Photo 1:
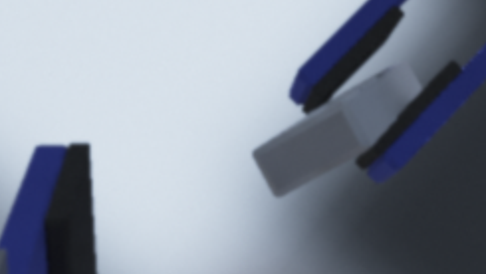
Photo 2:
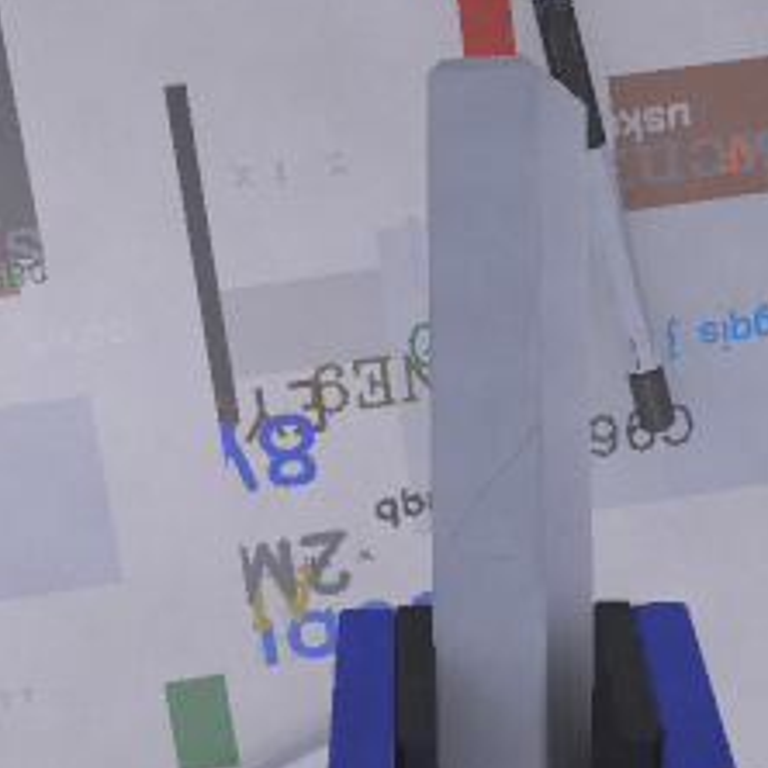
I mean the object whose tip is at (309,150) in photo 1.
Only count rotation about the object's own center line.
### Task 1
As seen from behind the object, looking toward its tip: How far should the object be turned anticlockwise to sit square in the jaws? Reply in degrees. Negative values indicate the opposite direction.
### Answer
-17
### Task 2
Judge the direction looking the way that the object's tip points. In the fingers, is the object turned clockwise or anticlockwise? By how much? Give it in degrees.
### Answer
17 degrees anticlockwise
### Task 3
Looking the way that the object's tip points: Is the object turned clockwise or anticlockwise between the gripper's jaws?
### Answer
Anticlockwise
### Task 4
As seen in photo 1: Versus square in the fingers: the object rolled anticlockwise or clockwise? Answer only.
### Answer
Clockwise
